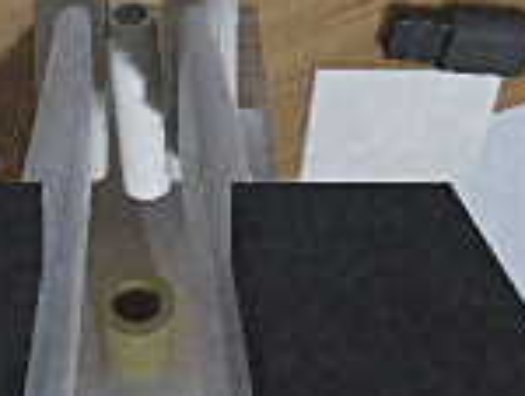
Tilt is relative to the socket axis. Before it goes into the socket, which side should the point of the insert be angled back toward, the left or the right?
It should be angled back toward the left.

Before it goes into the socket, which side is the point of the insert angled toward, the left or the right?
It's angled toward the right.

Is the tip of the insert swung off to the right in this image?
Yes.

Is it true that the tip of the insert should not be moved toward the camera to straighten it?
Yes

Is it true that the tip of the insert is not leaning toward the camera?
No

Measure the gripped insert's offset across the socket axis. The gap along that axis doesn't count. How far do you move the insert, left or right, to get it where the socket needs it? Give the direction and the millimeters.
1.6 mm left

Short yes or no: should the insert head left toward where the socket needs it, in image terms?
Yes

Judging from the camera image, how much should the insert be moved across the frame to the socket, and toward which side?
1.6 mm toward the left

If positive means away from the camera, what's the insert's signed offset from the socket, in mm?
+1.5 mm
